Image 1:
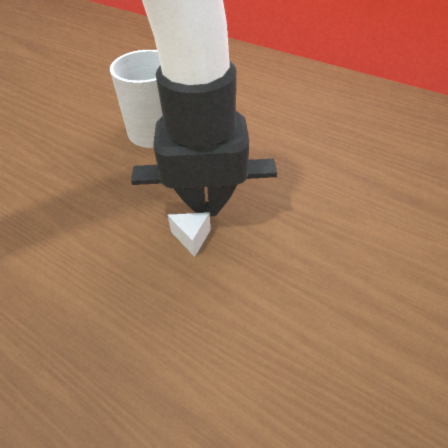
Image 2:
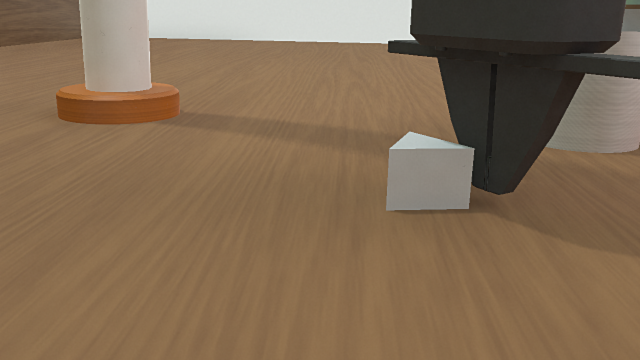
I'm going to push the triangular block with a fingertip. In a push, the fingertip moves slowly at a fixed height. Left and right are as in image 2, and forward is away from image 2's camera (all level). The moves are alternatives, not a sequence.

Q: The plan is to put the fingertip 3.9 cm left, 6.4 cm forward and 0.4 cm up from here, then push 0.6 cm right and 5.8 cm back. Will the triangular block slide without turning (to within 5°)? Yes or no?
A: Yes

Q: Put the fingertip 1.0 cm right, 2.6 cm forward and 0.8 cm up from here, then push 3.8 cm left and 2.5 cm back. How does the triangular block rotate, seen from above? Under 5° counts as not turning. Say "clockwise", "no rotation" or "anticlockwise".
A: no rotation

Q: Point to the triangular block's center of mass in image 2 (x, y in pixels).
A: (421, 172)

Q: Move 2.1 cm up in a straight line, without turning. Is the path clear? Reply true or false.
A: true

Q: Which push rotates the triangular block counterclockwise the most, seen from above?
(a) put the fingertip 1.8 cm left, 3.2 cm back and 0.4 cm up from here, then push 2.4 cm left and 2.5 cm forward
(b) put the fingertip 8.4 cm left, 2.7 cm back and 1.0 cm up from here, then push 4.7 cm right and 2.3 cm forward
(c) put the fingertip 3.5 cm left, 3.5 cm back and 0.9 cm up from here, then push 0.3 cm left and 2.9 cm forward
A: (b)

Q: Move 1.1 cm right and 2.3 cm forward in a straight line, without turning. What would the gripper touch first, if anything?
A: Nothing

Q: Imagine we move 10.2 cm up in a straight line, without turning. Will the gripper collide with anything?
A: No.
